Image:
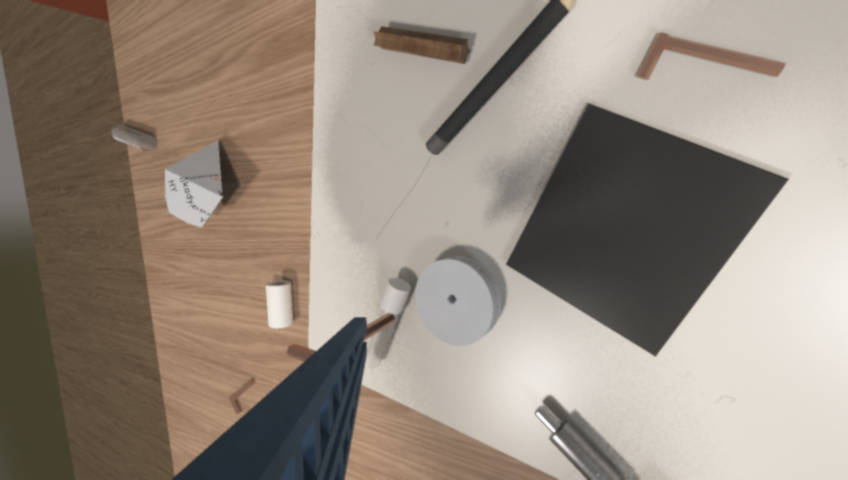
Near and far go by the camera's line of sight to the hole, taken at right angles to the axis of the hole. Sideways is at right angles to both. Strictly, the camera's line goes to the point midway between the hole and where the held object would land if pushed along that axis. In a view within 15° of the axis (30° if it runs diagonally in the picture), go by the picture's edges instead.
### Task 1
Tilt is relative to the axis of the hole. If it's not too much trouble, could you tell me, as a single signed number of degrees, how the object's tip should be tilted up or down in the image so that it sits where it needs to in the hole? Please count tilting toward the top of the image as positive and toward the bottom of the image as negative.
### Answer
-4°
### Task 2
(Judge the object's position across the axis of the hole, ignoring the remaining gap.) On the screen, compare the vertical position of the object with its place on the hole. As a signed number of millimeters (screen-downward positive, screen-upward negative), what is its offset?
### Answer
-4.0 mm
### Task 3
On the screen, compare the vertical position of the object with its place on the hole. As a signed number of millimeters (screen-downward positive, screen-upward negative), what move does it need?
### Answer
+4.0 mm
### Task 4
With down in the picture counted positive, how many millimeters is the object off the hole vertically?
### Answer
-4.0 mm
